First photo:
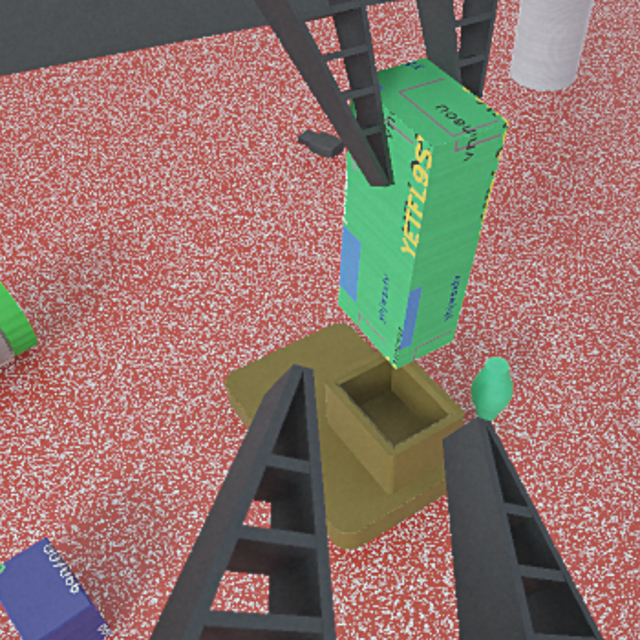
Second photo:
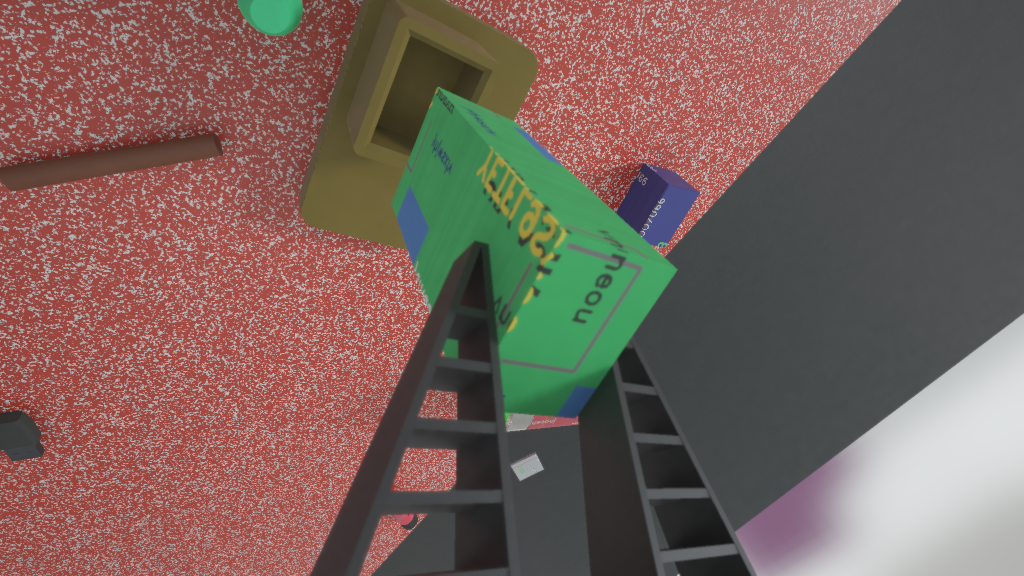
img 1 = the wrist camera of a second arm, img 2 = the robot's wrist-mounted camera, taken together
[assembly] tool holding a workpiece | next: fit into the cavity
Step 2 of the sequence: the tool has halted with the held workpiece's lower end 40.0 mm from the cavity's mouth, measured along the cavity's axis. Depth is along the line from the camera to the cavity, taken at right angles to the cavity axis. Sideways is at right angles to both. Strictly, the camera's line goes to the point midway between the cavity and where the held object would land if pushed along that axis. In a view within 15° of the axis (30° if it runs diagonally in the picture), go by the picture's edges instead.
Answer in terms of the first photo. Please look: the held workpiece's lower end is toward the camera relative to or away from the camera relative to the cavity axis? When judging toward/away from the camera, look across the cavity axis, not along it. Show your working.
The first photo: tip at (394,322), cavity at (393,396)
The second photo: tip at (453,162), cavity at (427,109)
Let g be the gap along the axis, d the offset away from the first photo's camera, and s the offset to the right in the first photo
s ≈ -1.0 mm
In the first photo it looks 27.0 mm out along the axis: 0.65 g + 0.76 d = 27.0
In the second photo it looks -1.2 mm across the axis (right is positive): -1.0 d + 0.01 s = -1.2
Solving: g = 40.1 mm, d = 1.2 mm
=> Away

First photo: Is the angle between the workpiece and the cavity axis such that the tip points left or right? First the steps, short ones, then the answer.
Tip at (394,322)
50 mm back along its center line: (412,209)
If it were straight, that would be at (400,204)
The difference has a component of 11.8 px right
At about 3.22 px/mm, that's 11.8 / 3.22 = 3.7 mm
Its rear end leans asin(3.7 / 50) = 4° that way, so its tip points left
=> Left

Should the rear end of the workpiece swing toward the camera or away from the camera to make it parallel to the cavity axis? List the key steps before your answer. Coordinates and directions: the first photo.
If it were straight, the workpiece would be seen about 47° from end-on
It's seen about 45° from end-on
Its rear end leans 47 - 45 = 2° toward the camera, so its tip points away from the camera
=> Away
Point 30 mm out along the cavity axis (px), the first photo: (396,344)
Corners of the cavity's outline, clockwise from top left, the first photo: (338,381), (392,354), (449,411), (394,443)
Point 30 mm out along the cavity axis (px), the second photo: (447,144)
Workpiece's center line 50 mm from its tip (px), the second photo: (505,242)
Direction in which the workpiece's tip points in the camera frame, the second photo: [-0.35, -0.55, 0.76]
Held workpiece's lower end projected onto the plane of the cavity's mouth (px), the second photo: (426,113)
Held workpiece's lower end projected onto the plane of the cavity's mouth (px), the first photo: (391,394)

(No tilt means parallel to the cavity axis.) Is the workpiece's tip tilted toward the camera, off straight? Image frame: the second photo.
No.
